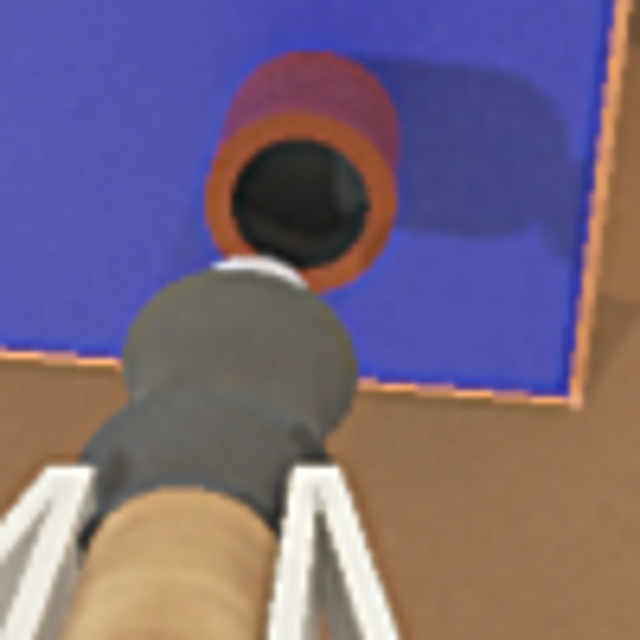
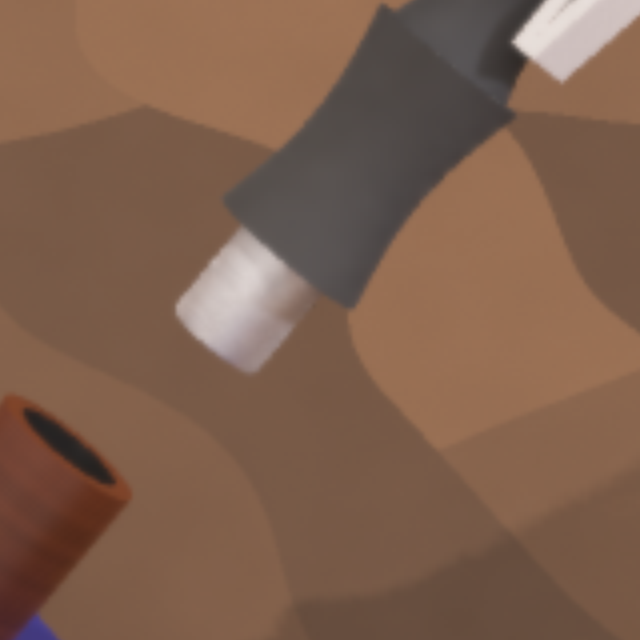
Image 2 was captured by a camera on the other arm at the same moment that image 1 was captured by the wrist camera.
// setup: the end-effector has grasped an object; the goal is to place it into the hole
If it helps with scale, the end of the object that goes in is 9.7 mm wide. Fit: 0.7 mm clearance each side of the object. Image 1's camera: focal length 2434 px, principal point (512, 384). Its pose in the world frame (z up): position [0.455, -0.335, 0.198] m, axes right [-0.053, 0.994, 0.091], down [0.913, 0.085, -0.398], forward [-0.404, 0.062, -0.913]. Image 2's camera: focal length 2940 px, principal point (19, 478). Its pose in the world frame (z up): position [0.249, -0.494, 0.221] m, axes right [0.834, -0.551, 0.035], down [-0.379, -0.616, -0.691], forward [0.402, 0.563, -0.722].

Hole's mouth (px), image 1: (300, 204)
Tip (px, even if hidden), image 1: (252, 318)
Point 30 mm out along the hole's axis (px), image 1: (275, 337)
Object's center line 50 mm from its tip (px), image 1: (176, 623)
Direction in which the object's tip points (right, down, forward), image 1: [-0.02, -0.36, 0.93]
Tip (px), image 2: (214, 341)
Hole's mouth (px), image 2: (68, 447)
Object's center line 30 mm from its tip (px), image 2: (424, 88)
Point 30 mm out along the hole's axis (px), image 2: (273, 197)
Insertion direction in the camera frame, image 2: [-0.62, 0.75, 0.22]
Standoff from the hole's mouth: 16.1 mm
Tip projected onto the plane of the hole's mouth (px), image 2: (105, 472)
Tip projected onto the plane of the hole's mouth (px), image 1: (267, 248)
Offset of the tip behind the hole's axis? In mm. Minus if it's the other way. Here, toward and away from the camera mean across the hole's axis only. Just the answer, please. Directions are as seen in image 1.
4.2
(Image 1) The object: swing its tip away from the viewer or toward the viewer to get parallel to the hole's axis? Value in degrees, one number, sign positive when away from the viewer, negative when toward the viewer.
-1
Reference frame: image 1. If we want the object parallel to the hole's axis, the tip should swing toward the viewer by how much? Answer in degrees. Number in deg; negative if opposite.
1
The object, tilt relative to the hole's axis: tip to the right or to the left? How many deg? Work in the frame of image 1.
Right, 1 degree
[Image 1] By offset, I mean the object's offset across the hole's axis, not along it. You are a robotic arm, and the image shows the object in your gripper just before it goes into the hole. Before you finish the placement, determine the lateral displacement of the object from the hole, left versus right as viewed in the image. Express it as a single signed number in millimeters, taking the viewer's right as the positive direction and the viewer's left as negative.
-1.9 mm
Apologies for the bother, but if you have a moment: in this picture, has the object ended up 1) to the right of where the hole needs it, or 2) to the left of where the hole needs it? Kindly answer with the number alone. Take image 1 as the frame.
2
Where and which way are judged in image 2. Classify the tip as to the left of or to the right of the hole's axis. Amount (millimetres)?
Right, 4.1 mm
